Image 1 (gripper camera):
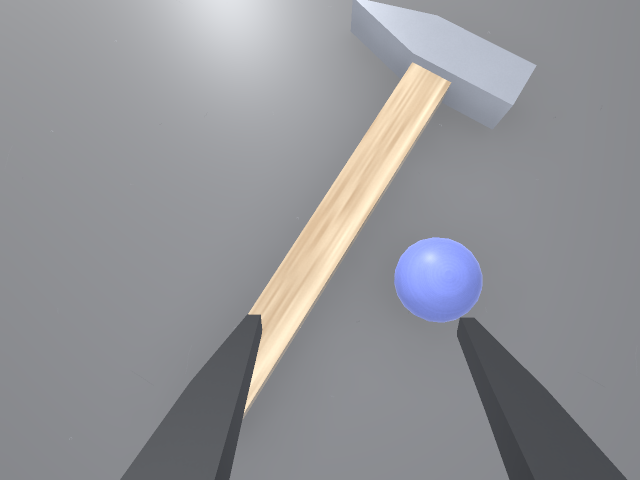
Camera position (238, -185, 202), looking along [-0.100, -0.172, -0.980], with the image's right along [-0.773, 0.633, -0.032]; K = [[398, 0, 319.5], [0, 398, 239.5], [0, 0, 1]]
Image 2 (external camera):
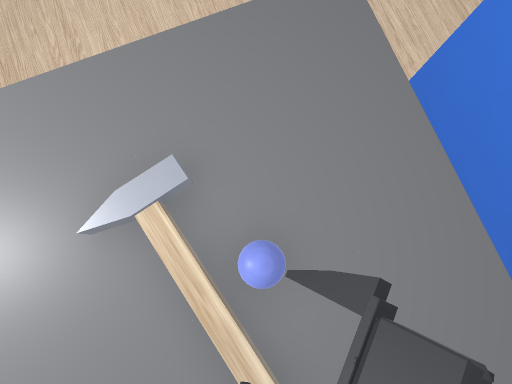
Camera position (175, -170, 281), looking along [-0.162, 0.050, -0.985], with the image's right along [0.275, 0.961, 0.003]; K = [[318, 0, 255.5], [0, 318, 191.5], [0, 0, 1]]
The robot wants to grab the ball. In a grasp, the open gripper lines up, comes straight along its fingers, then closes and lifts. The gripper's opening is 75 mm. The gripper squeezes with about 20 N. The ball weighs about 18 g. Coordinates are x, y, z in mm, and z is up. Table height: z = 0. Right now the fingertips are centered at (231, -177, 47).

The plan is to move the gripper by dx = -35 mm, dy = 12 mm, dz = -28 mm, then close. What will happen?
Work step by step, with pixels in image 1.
Open fingertips: (348, 292) and (514, 294)
Their height above the table: 18 mm
Way in: clear.
The fingers overlap it by 16 mm from their tips.
Width at the pads: 37 mm
Once gripped, the pads press on it about 15° from head-on.
Weight: about 18 g
Center of mass: (436, 279)
The pads can hold that.
Answer: It's held firmly, and lifts cleanly.
